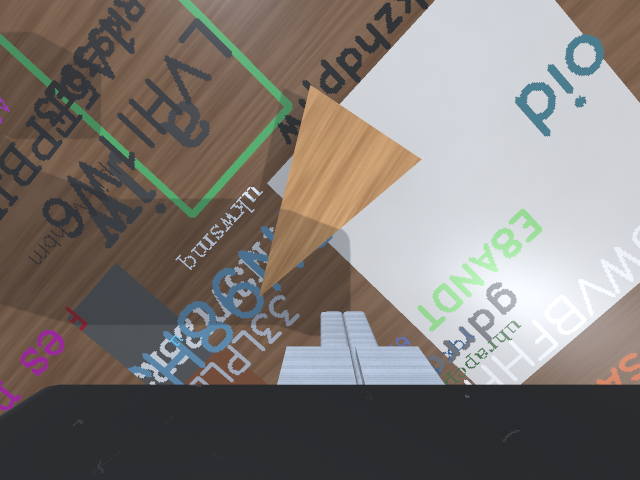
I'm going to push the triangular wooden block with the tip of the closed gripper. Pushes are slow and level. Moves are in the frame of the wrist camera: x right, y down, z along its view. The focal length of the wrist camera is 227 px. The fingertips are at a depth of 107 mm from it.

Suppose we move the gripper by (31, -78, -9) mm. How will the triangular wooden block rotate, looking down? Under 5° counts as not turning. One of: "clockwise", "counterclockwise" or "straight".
counterclockwise
